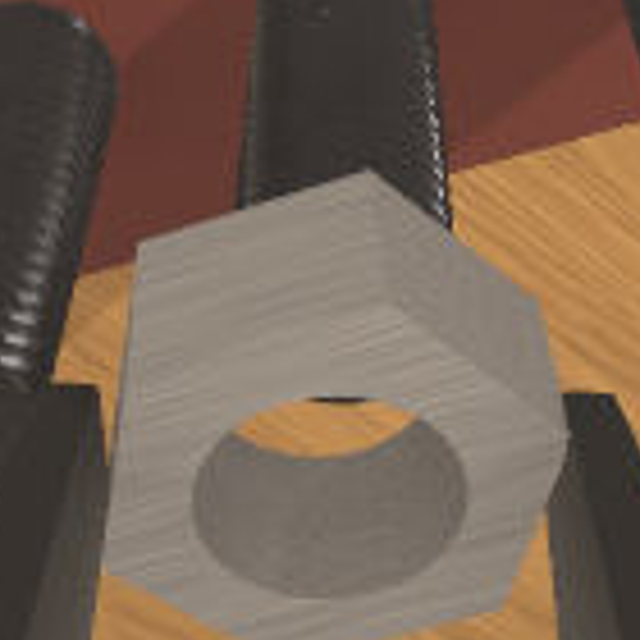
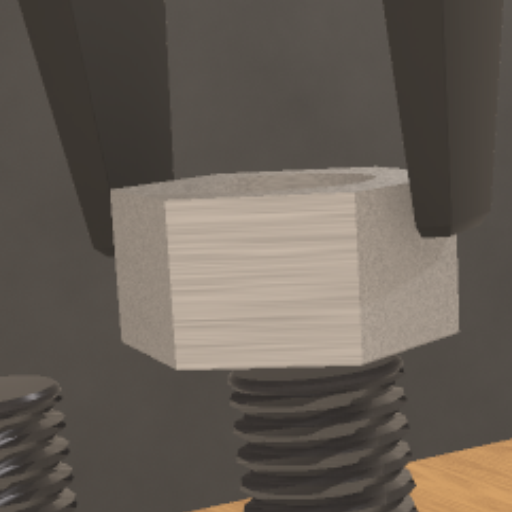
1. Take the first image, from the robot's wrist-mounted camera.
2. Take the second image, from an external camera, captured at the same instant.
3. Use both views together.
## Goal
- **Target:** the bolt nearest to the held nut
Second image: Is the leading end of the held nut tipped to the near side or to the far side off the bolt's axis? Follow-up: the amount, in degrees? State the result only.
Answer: far side, 1 deg

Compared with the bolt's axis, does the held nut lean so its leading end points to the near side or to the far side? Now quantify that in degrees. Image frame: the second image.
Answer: far side, 1 deg

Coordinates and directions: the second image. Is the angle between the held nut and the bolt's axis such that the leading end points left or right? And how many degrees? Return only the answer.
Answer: left, 3 deg

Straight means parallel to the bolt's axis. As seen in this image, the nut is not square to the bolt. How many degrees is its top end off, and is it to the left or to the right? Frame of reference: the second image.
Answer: 3 degrees, to the right

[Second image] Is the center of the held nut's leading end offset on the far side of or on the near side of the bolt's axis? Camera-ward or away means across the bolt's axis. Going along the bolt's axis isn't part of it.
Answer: near side

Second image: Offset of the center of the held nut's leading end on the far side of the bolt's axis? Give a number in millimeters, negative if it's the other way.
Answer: -1.3

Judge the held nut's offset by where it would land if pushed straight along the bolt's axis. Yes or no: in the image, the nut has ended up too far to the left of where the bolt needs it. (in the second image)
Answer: Yes
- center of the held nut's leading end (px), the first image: x=320, y=363
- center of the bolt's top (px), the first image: x=342, y=319
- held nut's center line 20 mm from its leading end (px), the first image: x=330, y=501
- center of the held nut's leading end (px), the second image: x=288, y=338
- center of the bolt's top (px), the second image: x=314, y=363
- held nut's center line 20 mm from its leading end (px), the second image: x=279, y=185
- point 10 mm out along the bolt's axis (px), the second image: x=306, y=288
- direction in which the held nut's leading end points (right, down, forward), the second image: [0.06, 0.98, 0.21]
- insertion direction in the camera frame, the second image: [0.11, 0.98, 0.19]
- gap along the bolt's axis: 3.9 mm
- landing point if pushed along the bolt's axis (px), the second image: x=291, y=367
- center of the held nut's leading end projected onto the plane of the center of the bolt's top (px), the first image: x=320, y=339
